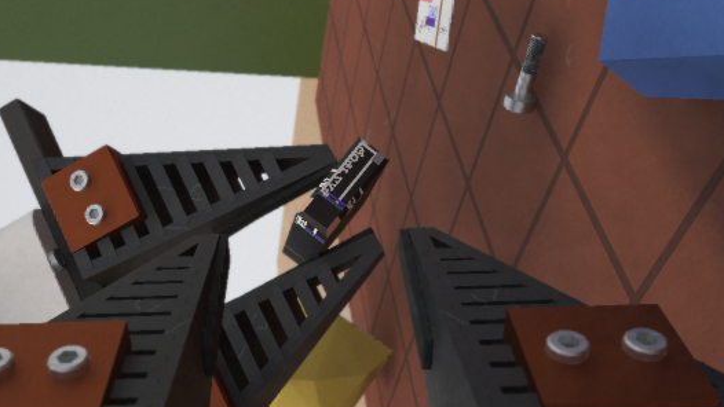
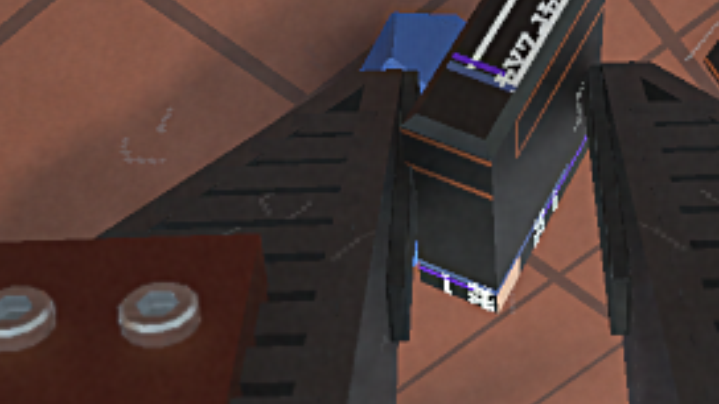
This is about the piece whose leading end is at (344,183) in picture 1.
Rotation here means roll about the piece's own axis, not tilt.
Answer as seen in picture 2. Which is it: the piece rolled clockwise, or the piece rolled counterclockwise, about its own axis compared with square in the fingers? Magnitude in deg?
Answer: clockwise, 27°

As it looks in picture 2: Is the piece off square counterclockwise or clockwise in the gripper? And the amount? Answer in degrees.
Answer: clockwise, 27°

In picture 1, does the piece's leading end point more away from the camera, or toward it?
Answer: toward

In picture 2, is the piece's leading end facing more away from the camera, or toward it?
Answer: away
